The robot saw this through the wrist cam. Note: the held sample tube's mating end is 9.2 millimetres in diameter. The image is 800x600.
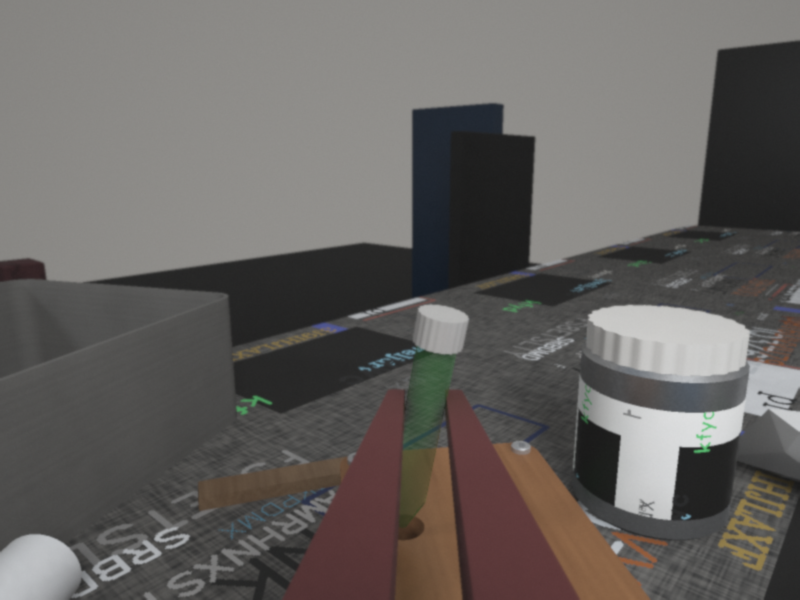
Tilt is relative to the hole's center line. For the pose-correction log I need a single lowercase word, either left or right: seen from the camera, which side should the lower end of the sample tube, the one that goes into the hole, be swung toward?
right

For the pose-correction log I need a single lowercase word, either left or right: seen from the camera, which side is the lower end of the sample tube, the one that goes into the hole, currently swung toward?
left

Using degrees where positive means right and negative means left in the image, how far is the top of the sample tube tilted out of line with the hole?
9°

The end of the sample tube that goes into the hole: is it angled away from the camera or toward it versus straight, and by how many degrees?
Away from the camera, 4°

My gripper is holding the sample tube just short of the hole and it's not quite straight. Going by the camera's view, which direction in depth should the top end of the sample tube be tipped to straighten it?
Away from the camera

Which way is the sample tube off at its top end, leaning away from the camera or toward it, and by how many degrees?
Toward the camera, 4°

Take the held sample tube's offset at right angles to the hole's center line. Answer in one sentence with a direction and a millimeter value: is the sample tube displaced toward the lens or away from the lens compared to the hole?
It is displaced 4.1 mm toward the lens.
